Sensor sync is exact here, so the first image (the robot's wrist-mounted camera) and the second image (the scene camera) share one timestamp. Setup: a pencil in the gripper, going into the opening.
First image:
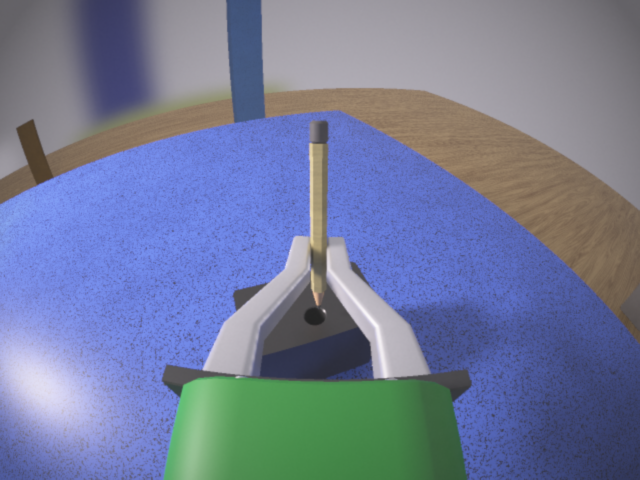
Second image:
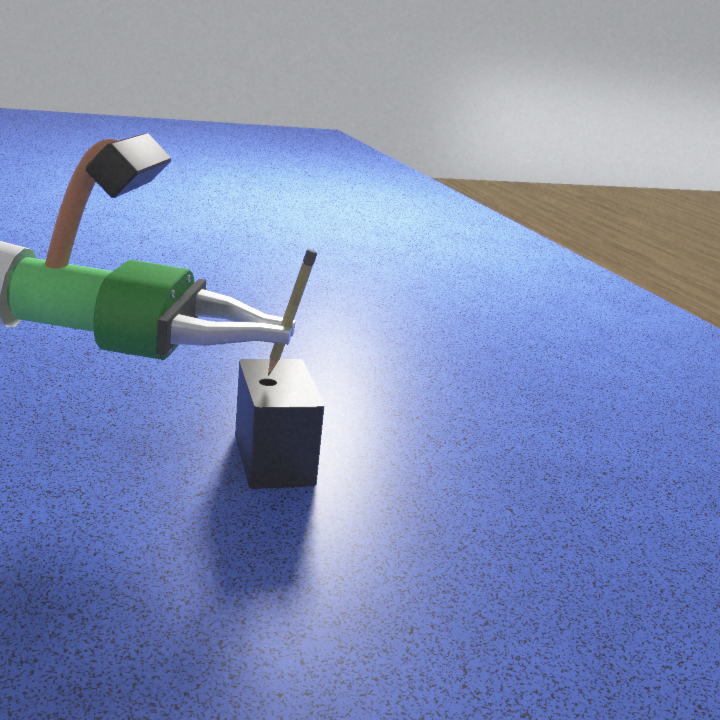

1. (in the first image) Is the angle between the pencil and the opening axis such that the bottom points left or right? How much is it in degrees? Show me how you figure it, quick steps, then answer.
Bottom at (318,308)
50 mm back along its center line: (318,215)
If it were straight, that would be at (320,230)
The difference has a component of 2.0 px left
At about 2.55 px/mm, that's 2.0 / 2.55 = 0.8 mm
Its top leans asin(0.8 / 50) = 1° that way, so its bottom points right
Final answer: Right, 1°
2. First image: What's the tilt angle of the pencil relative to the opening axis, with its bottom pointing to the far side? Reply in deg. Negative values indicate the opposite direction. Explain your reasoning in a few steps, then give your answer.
If it were straight, the pencil would be seen about 35° from end-on
It's seen about 49° from end-on
Its top leans 49 - 35 = 14° to the far side, so its bottom points to the near side
Final answer: -14
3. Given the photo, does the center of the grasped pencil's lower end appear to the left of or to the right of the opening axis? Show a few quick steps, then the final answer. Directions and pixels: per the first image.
Bottom at (318,308), opening at (315,315)
Gap along the axis ≈ 5.7 mm
Pushed straight in, it lands at (318,315)
Its miss has a component of 3.6 px right
Scale that way ≈ 1.94 px/mm
Offset = 3.6 / 1.94 = 1.9 mm
Final answer: Right
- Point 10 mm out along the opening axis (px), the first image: (315,304)
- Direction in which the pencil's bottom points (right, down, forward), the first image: [-0.01, 0.89, 0.46]
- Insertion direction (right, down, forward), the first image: [-0.03, 0.75, 0.66]
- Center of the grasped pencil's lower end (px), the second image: (268,375)
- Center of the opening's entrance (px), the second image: (268,382)
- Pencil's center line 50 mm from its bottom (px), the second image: (292,306)
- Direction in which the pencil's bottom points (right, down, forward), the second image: [-0.34, 0.87, 0.36]
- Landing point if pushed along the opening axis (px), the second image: (268,383)
